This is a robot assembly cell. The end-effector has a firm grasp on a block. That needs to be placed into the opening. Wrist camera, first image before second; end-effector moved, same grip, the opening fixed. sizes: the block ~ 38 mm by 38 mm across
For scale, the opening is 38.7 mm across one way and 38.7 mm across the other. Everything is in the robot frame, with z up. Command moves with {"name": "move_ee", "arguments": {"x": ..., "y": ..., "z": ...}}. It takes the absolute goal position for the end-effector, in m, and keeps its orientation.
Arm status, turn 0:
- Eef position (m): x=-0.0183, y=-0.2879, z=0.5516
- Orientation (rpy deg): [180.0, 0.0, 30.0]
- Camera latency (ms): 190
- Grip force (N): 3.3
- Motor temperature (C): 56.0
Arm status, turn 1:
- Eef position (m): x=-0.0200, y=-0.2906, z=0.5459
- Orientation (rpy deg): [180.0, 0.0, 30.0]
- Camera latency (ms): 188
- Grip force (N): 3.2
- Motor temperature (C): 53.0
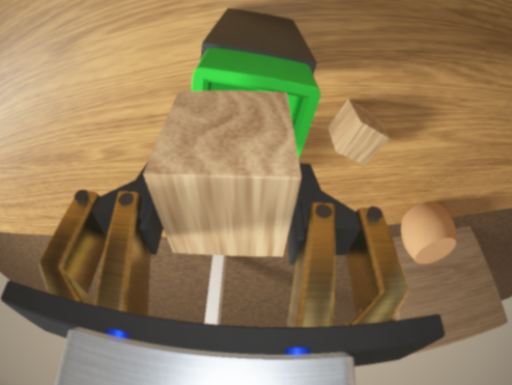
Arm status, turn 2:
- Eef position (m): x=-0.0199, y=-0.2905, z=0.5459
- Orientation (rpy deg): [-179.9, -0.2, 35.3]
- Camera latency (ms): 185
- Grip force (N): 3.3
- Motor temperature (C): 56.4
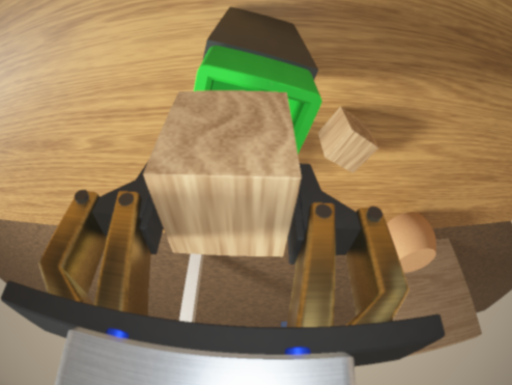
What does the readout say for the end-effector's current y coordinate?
-0.2905
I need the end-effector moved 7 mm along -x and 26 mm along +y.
{"name": "move_ee", "arguments": {"x": -0.0269, "y": -0.2645, "z": 0.5459}}
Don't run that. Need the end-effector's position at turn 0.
x=-0.0183, y=-0.2879, z=0.5516
